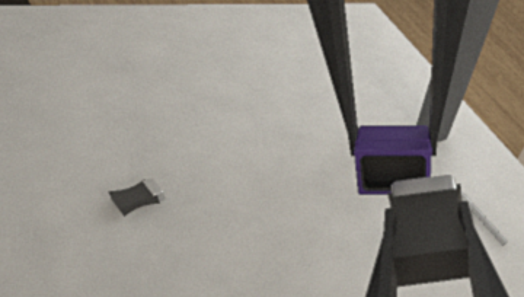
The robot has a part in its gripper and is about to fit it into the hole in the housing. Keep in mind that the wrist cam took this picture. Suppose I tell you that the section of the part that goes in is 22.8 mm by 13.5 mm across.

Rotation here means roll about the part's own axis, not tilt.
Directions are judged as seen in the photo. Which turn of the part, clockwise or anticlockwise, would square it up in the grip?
Clockwise
